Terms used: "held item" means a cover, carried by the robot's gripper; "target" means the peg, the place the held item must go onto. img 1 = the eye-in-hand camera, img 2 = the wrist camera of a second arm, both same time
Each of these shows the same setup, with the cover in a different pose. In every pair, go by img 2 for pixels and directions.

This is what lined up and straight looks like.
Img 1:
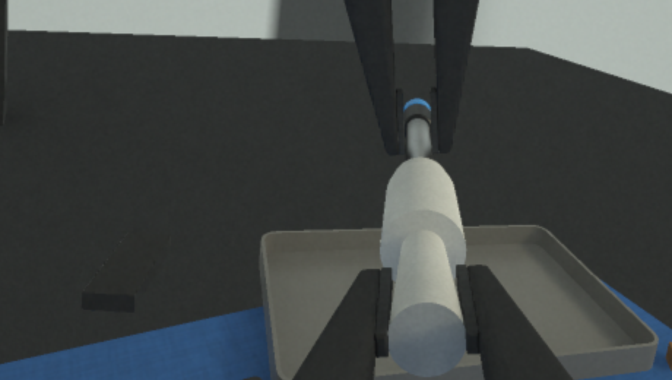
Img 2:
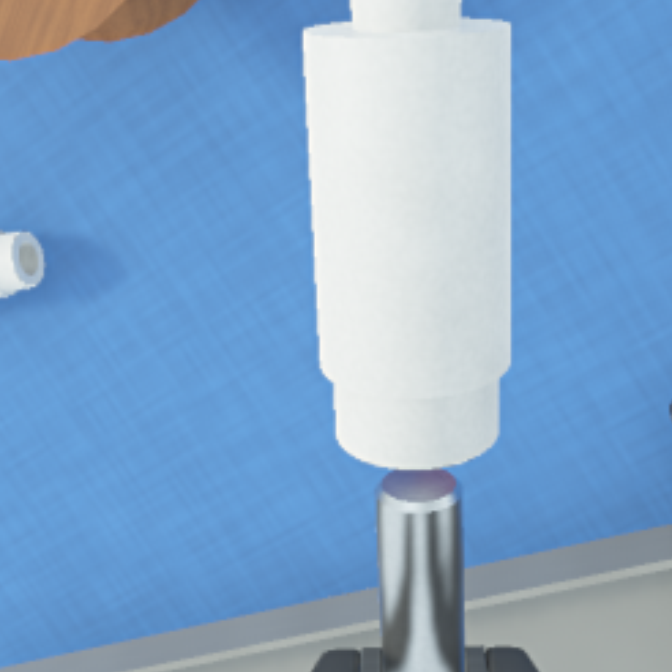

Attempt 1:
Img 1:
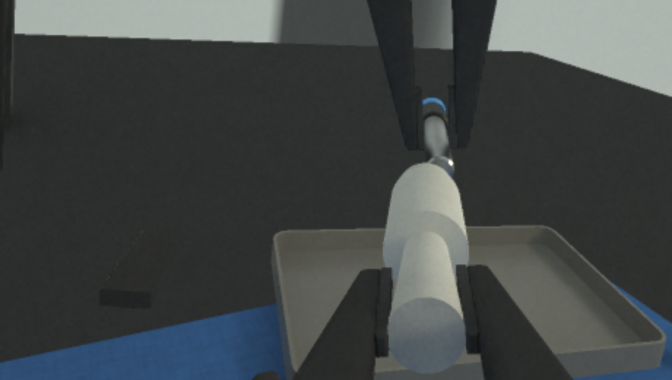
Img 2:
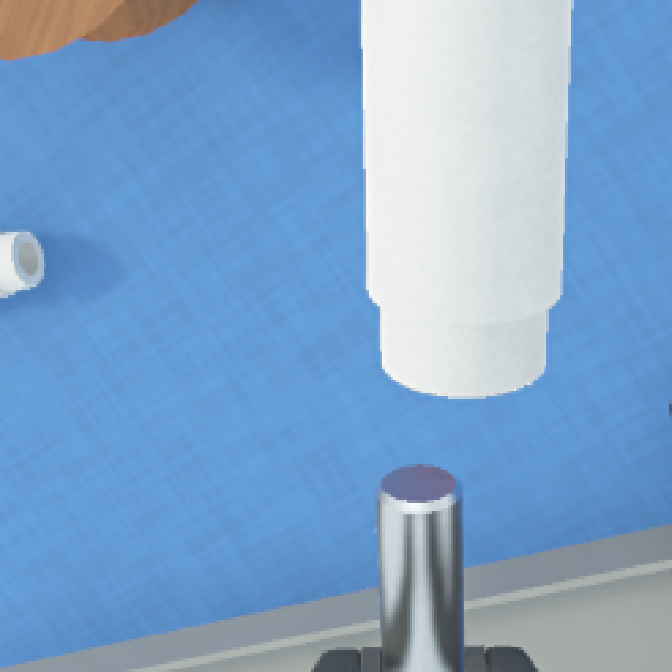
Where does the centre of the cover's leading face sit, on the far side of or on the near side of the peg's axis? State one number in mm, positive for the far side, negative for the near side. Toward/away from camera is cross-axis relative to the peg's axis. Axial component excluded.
1
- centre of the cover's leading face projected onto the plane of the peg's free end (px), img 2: [464, 475]
